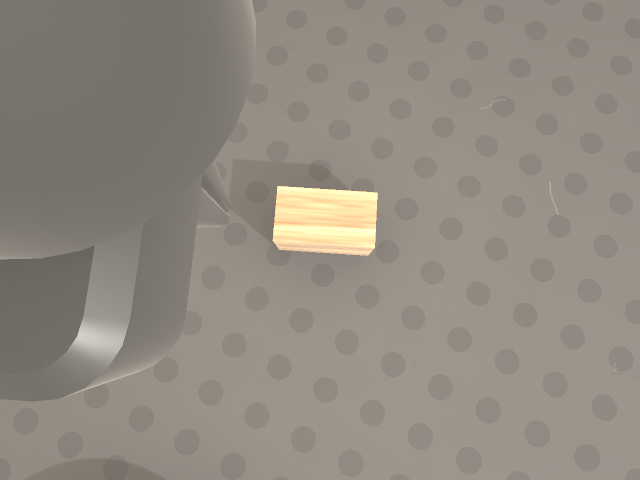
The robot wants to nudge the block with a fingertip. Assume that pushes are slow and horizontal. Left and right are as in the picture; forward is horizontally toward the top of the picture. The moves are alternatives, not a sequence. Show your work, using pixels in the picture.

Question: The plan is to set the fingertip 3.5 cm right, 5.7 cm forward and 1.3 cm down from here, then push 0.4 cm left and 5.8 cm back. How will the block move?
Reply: Center of mass: [325, 222]
Path: [302, 105] to [292, 219]
Looking along the push, its line passes 1.5 cm right of the center of mass.
Pushing on the right turns it counterclockwise.
Answer: It slides, and turns counterclockwise by about 40° (seen from above).

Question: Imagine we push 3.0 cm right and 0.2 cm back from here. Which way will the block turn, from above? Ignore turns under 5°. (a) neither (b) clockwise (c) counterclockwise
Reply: Center of mass: [325, 222]
Path: [220, 212] to [288, 217]
The line of the push goes through the center of mass.
That leaves almost no lever to turn it.
Answer: a

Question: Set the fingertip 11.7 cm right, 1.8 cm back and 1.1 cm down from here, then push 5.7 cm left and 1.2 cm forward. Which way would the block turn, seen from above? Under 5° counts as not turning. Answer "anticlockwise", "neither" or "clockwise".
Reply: Center of mass: [325, 222]
Path: [478, 255] to [353, 230]
The line of the push goes through the center of mass.
That leaves almost no lever to turn it.
Answer: neither

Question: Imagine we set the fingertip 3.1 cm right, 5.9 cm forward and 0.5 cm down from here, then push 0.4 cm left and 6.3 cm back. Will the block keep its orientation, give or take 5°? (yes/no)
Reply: Center of mass: [325, 222]
Path: [292, 93] to [281, 222]
Looking along the push, its line passes 2.0 cm right of the center of mass.
Pushing on the right turns it counterclockwise.
Answer: no

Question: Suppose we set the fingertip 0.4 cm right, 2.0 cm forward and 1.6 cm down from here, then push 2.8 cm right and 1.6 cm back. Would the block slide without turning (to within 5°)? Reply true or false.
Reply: Center of mass: [325, 222]
Path: [238, 180] to [295, 211]
The line of the push goes through the center of mass.
That leaves almost no lever to turn it.
Answer: true
